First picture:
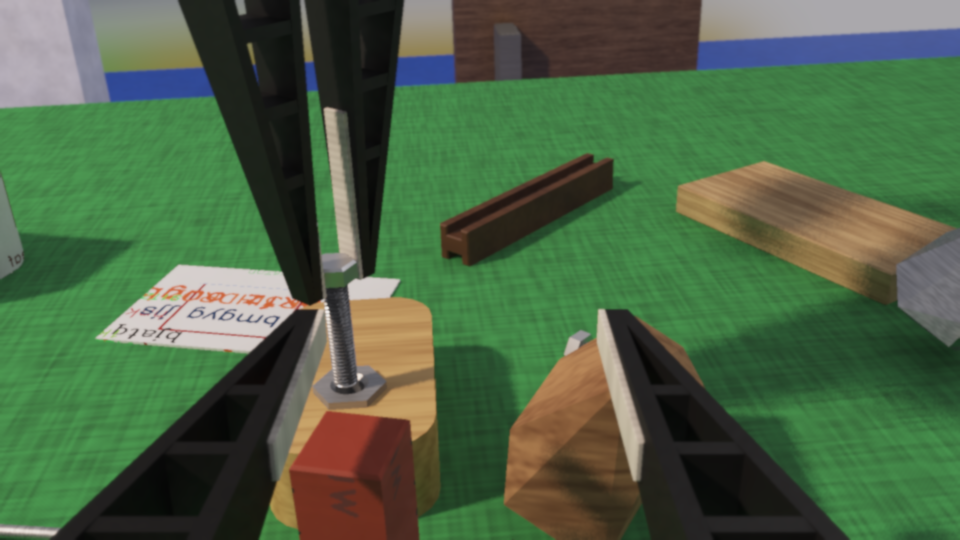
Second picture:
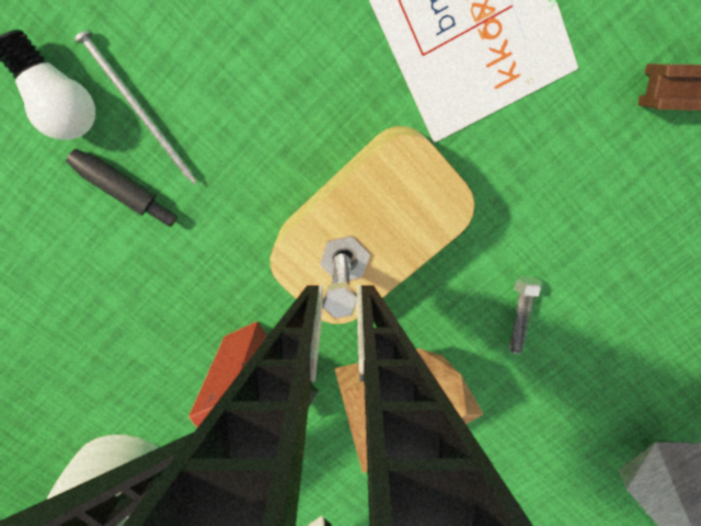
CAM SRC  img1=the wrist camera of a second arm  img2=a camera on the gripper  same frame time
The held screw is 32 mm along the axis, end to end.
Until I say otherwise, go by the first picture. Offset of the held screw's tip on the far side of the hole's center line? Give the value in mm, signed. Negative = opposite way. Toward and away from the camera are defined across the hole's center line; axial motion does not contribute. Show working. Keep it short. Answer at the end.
The first picture: leading end at (346, 381), hole at (349, 383)
The second picture: leading end at (341, 261), hole at (344, 260)
Let g be the gap along the axis, d the offset away from the first picture's camera, and s the offset to the right in the first picture
s ≈ -0.7 mm
In the first picture it looks 0.6 mm out along the axis: 0.84 g + 0.54 d = 0.6
In the second picture it looks 0.6 mm out along the axis: 0.38 g - 0.73 d + 0.57 s = 0.6
Solving: g = 1.2 mm, d = -0.7 mm
Answer: -0.7

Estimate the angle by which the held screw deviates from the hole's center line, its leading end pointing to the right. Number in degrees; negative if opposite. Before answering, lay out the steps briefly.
Leading end at (346, 381)
30 mm back along its center line: (333, 269)
If it were straight, that would be at (333, 269)
The difference has a component of 0.0 px to the right
At about 4.48 px/mm, that's 0.0 / 4.48 = 0.0 mm
Its back end leans asin(0.0 / 30) = 0° that way
Answer: 0

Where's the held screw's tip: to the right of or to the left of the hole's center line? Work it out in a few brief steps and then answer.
Leading end at (346, 381), hole at (349, 383)
Gap along the axis ≈ 1.3 mm
Pushed straight in, it lands at (346, 385)
Its miss has a component of 3.0 px to the left
Scale that way ≈ 4.19 px/mm
Offset = 3.0 / 4.19 = 0.7 mm
Answer: Left
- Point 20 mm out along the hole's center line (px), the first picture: (341, 311)
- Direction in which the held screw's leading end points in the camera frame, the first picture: [0.03, 0.90, 0.44]
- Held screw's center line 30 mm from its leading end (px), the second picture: (340, 300)
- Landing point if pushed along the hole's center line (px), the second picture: (341, 260)
